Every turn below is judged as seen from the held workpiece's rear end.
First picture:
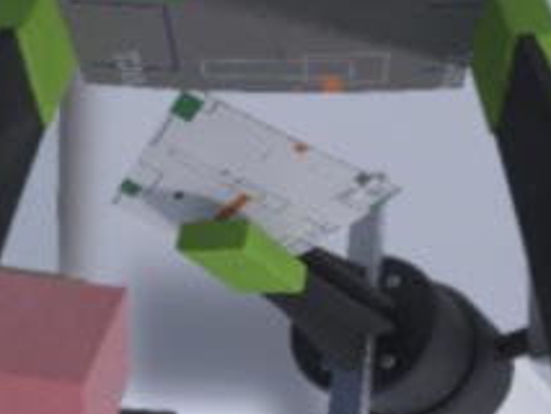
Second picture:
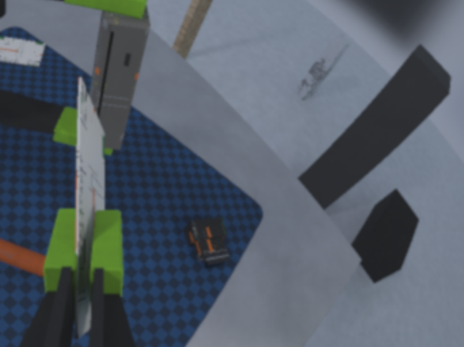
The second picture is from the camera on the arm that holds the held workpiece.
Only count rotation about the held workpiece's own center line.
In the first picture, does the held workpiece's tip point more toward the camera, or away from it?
toward
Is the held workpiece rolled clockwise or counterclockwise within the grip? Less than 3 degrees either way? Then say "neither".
counterclockwise
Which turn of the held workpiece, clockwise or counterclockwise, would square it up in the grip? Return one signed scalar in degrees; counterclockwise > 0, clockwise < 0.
-8
